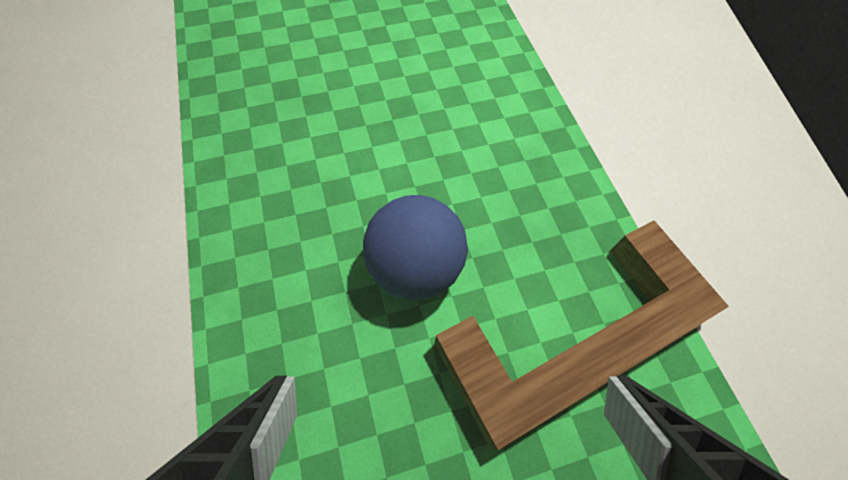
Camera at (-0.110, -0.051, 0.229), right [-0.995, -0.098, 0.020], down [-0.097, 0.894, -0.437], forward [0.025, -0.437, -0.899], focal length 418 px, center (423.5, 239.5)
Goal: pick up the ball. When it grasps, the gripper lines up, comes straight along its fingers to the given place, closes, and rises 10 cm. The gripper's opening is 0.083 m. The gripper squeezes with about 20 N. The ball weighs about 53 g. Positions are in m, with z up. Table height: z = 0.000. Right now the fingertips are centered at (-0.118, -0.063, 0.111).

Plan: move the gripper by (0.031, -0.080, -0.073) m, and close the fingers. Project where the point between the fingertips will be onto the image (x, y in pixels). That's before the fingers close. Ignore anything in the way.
(390, 237)

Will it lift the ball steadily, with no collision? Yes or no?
Yes
